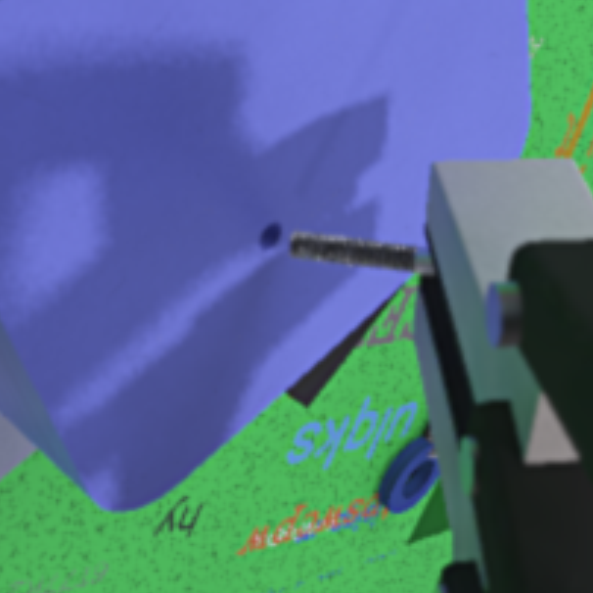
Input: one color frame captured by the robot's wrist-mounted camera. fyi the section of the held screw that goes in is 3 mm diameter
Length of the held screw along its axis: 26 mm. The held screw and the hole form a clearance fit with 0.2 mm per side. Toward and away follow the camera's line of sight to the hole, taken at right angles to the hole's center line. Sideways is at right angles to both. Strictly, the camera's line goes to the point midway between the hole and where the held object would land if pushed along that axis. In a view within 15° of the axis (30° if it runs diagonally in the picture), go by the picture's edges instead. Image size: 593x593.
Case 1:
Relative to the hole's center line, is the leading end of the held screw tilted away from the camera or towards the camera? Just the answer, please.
Towards

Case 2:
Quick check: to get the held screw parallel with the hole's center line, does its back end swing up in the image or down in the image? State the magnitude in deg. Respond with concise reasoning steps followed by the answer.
Leading end at x=293, y=244
10 mm back along its center line: x=381, y=255
If it were straight, that would be at x=361, y=289
The difference has a component of 40.1 px up in the image
At about 9.7 px/mm, that's 40.1 / 9.7 = 4.1 mm
Its back end leans asin(4.1 / 10) = 24° that way, so its leading end points down in the image
So: Down, 24°
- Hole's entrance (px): x=270, y=236
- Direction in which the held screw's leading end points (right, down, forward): [-0.87, -0.11, 0.48]
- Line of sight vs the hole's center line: 56°
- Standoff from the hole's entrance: 2.2 mm
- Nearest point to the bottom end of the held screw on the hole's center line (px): x=285, y=246
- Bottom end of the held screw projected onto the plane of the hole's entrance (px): x=279, y=234
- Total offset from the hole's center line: 1.3 mm
